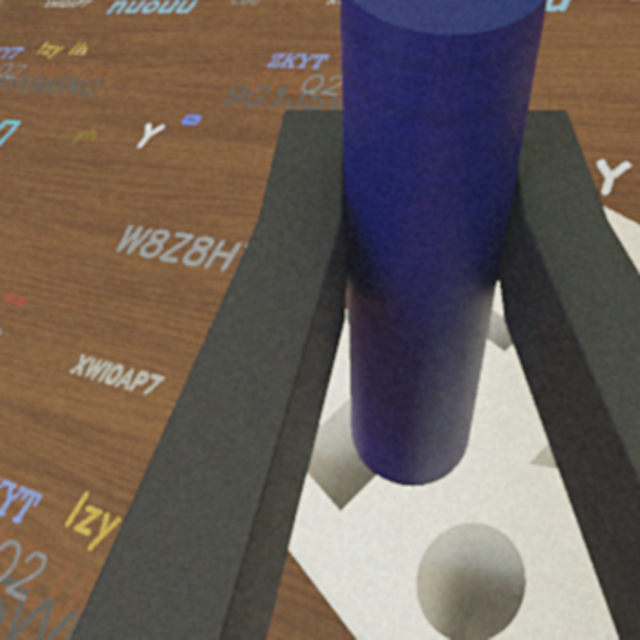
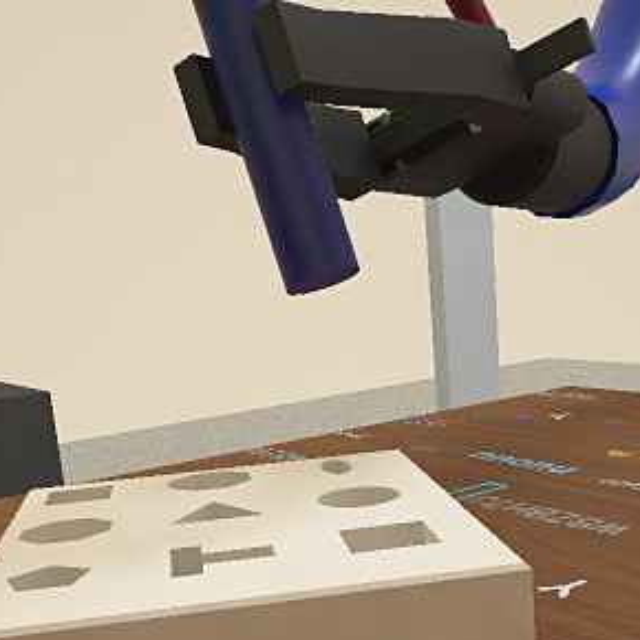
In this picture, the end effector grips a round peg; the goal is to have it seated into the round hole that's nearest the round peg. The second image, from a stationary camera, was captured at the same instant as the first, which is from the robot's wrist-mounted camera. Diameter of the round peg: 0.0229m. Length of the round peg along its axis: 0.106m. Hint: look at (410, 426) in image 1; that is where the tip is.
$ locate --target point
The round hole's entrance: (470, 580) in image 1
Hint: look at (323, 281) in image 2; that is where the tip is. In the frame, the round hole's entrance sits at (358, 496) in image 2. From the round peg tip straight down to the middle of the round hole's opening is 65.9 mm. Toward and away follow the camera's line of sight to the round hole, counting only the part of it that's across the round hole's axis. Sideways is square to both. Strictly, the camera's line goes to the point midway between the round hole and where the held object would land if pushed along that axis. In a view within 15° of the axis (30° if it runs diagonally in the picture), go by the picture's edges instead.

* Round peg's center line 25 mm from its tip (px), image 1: (415, 357)
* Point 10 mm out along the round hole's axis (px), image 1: (459, 562)
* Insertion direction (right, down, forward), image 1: [0.31, 0.74, 0.60]
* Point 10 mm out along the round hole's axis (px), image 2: (356, 465)
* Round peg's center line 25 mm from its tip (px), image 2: (297, 200)
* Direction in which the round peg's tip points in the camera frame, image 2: [0.31, 0.95, 0.04]
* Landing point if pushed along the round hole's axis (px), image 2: (342, 497)
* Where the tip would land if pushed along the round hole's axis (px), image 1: (489, 568)

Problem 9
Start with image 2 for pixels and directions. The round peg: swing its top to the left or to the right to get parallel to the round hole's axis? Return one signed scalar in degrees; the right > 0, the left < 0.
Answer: +13.2

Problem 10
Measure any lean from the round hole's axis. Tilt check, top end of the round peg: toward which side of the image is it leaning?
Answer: Left

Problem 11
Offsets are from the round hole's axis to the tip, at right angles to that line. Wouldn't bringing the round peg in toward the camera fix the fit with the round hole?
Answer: Yes

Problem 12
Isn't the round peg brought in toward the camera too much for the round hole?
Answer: No

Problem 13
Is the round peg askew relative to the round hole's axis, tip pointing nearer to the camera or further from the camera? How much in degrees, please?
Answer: 13.3° nearer

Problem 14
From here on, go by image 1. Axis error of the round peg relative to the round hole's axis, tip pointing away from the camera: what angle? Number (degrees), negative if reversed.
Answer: +11.9

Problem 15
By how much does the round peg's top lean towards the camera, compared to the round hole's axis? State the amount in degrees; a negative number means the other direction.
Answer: +11.9
